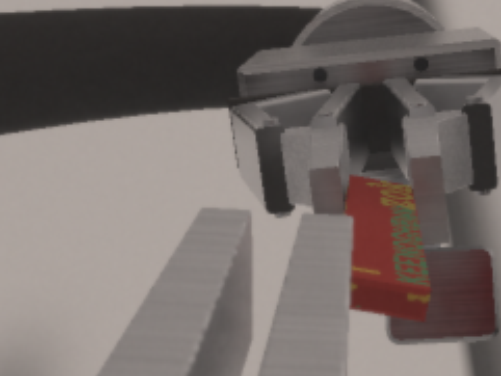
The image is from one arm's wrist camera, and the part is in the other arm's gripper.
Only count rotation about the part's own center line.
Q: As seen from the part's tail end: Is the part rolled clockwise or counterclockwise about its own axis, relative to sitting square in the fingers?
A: counterclockwise

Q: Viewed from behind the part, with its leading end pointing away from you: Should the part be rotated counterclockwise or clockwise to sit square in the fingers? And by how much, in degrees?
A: clockwise, 17°

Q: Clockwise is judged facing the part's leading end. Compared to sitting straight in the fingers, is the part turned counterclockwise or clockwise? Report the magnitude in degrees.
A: clockwise, 17°
